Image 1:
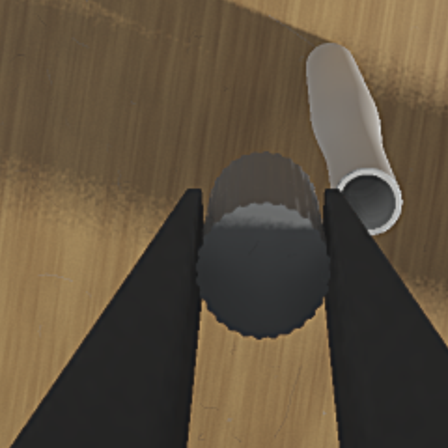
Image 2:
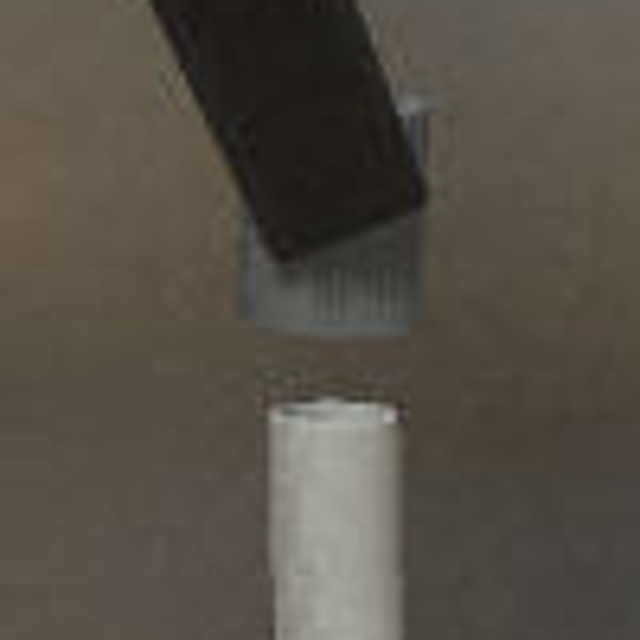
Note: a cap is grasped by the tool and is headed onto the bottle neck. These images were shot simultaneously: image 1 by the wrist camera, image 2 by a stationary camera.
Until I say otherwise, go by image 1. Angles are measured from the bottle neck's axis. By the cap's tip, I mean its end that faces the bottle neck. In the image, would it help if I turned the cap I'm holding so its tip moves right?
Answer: Yes
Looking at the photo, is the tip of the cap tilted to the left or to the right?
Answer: To the left.
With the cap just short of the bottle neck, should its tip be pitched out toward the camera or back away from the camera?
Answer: Out toward the camera
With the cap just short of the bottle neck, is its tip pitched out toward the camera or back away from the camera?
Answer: Back away from the camera
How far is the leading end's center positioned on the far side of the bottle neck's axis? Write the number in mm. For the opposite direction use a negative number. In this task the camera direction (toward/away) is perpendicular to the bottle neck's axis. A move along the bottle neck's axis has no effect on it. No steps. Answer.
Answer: -3.7
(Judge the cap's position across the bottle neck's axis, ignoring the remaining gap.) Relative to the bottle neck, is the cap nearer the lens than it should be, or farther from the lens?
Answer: Nearer
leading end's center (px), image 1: (263, 205)
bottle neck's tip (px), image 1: (367, 202)
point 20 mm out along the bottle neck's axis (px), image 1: (382, 256)
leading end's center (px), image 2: (329, 316)
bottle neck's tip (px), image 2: (333, 412)
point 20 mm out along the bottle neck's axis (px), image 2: (329, 221)
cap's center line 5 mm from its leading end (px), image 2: (330, 270)
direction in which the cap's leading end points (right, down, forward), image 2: [-0.01, 1.00, 0.05]
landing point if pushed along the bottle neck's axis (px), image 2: (330, 377)
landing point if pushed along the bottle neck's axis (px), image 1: (264, 190)
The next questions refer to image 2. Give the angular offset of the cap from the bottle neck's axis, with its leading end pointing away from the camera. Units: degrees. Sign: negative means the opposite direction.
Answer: 2
